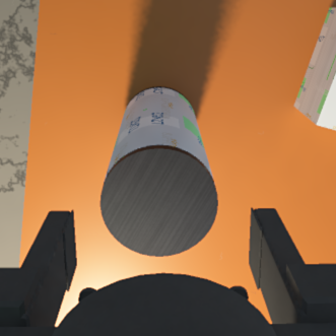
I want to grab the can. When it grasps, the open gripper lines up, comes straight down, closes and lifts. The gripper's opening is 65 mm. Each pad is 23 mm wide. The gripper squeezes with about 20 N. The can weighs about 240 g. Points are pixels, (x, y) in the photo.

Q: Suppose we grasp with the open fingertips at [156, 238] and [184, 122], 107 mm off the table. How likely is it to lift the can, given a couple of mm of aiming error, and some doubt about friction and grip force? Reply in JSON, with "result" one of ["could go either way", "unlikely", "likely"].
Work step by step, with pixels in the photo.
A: Way in: clear.
The fingers overlap it by 27 mm from their tips.
Width at the pads: 52 mm
Once gripped, the pads press on it head-on.
Weight: about 240 g
Center of mass: [159, 152], 6 mm horizontally from the middle of where it's gripped
The pads can hold that.
Answer: {"result": "likely"}
